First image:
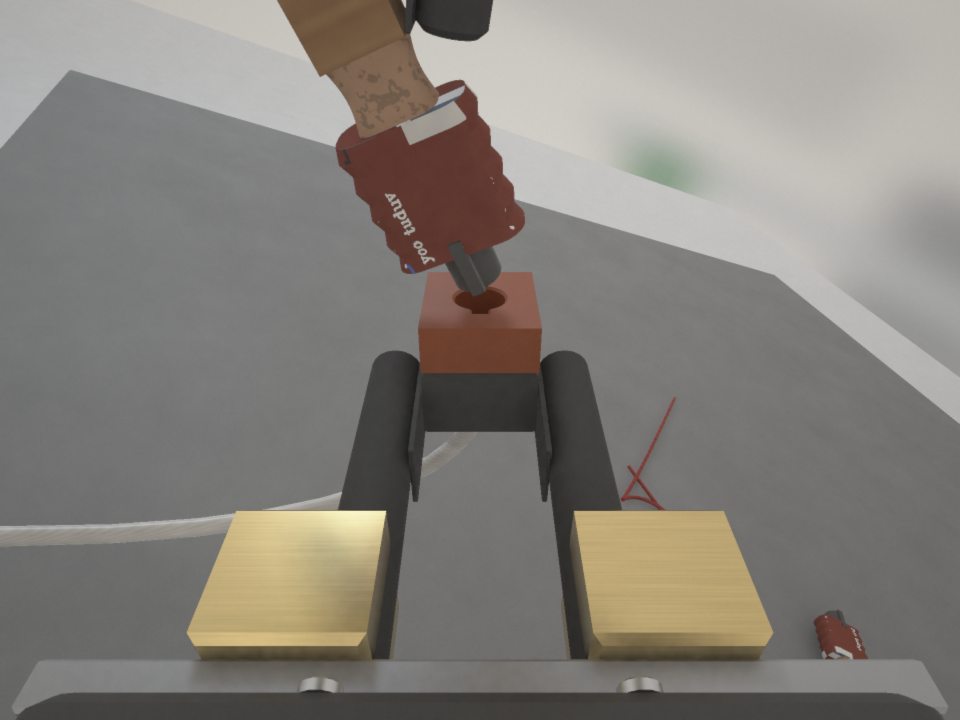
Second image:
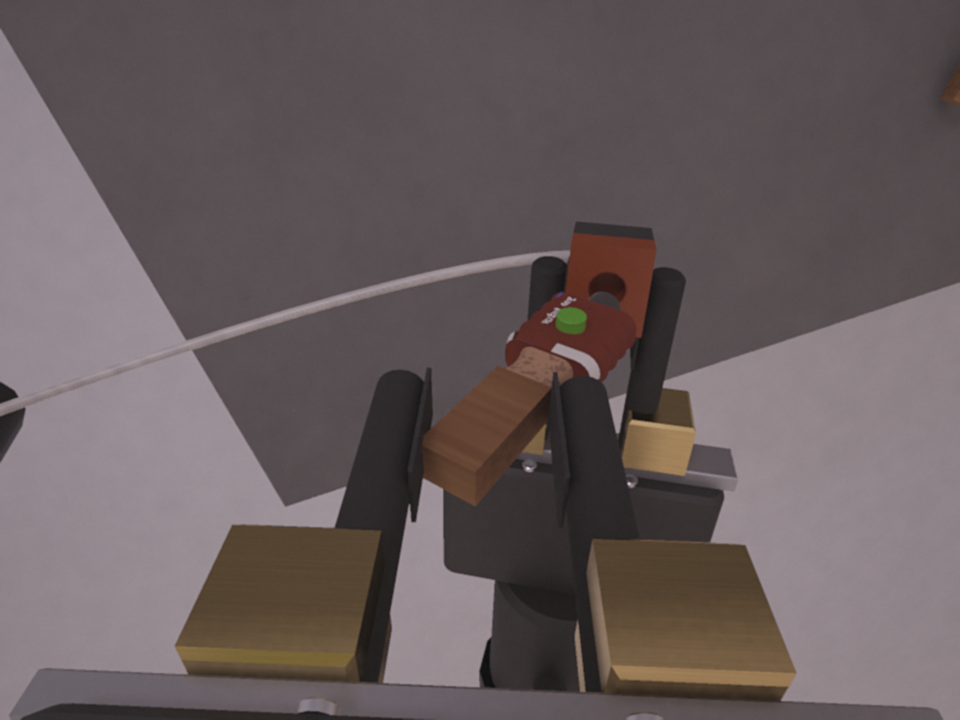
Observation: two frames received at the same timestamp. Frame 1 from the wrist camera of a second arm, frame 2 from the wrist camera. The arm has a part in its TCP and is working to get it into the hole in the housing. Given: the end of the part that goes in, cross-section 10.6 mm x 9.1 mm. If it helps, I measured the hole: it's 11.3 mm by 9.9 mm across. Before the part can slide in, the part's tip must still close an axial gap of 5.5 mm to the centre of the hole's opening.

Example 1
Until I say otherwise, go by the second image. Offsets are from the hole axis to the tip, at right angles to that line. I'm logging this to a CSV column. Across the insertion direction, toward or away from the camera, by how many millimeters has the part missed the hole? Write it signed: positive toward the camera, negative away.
-2
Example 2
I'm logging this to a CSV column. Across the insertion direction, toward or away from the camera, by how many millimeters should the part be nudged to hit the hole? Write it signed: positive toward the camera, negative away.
2
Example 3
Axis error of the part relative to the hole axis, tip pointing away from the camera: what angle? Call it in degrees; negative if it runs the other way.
-8
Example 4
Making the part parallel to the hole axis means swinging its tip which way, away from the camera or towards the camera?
away
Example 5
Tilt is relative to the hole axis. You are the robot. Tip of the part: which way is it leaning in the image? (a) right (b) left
a
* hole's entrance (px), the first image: (480, 297)
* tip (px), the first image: (479, 276)
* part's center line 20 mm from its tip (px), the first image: (433, 183)
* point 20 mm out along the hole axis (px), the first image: (480, 194)
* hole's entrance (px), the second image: (606, 291)
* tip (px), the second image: (605, 306)
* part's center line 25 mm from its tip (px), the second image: (560, 353)
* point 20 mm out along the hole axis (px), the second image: (606, 319)
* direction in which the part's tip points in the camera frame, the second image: [0.56, -0.50, 0.66]
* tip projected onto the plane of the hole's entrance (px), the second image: (605, 299)
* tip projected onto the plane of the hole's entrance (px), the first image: (479, 303)
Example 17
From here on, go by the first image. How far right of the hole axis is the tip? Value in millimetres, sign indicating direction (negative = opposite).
0
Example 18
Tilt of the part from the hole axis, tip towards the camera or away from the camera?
away
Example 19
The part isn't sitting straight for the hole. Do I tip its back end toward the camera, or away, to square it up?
Away
